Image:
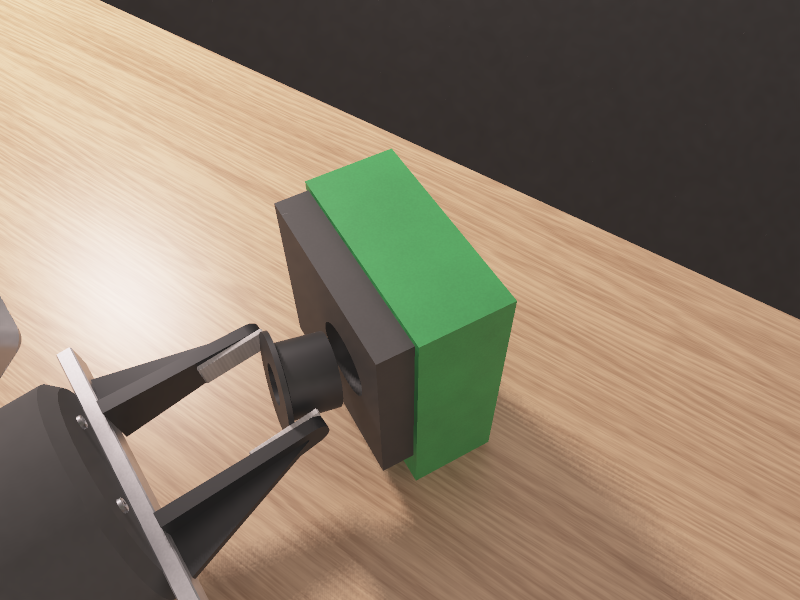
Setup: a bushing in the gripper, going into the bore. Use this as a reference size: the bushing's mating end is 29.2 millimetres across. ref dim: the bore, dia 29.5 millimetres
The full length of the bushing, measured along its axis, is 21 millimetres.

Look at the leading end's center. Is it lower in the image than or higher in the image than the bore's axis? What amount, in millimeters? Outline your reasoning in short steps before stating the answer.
Leading end at (330, 368), bore at (343, 358)
Gap along the axis ≈ 4.6 mm
Pushed straight in, it lands at (341, 363)
Its miss has a component of 3.4 px down in the image
Scale that way ≈ 2.73 px/mm
Offset = 3.4 / 2.73 = 1.2 mm
Answer: 1.2 mm lower
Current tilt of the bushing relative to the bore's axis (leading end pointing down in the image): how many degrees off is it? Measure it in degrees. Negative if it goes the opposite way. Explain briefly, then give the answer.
Leading end at (330, 368)
20 mm back along its center line: (277, 383)
If it were straight, that would be at (280, 392)
The difference has a component of 9.1 px up in the image
At about 2.76 px/mm, that's 9.1 / 2.76 = 3.3 mm
Its tail end leans asin(3.3 / 20) = 9° that way, so its leading end points down in the image
Answer: 9
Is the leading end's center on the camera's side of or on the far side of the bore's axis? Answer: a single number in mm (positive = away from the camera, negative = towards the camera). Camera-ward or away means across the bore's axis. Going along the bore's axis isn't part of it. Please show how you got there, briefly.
Leading end at (330, 368), bore at (343, 358)
Gap along the axis ≈ 4.6 mm
Pushed straight in, it lands at (341, 363)
Its miss has a component of 3.9 px away from the camera
Scale that way ≈ 0.49 px/mm
Offset = 3.9 / 0.49 = 8.0 mm
Answer: 8.0
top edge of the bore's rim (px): (326, 322)
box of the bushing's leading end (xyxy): [318, 330, 343, 406]
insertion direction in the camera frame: [0.87, -0.39, 0.29]
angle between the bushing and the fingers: 17°
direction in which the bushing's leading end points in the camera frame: [0.92, -0.23, 0.31]
